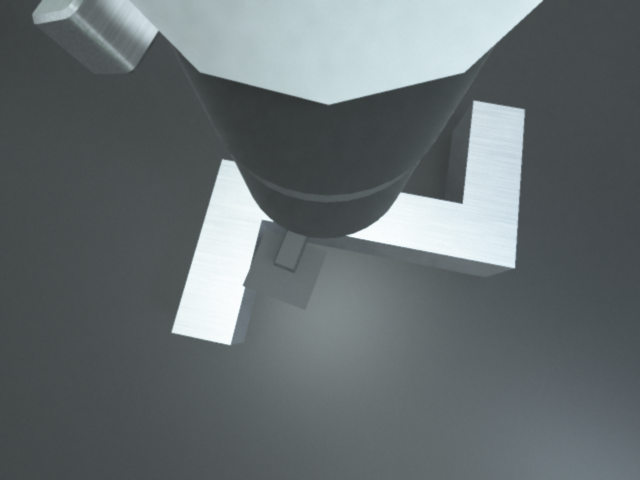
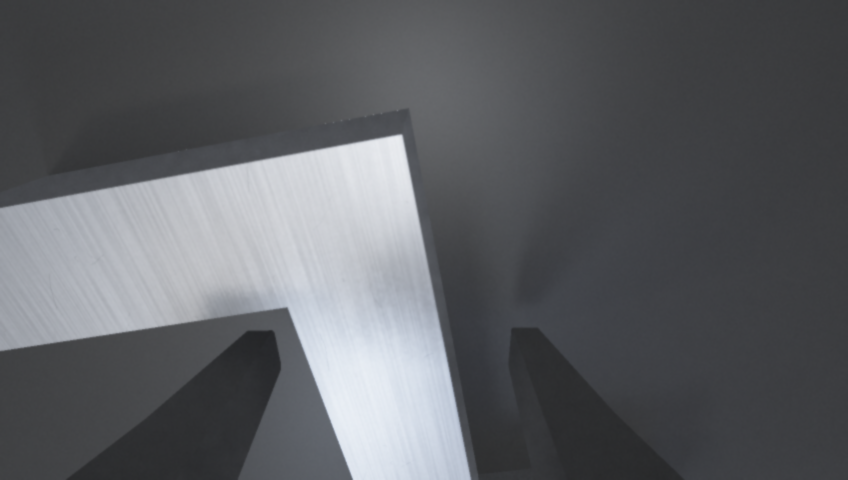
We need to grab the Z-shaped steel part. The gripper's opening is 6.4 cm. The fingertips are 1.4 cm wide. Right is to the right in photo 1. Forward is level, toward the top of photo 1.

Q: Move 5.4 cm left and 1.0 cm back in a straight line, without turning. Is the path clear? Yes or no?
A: No
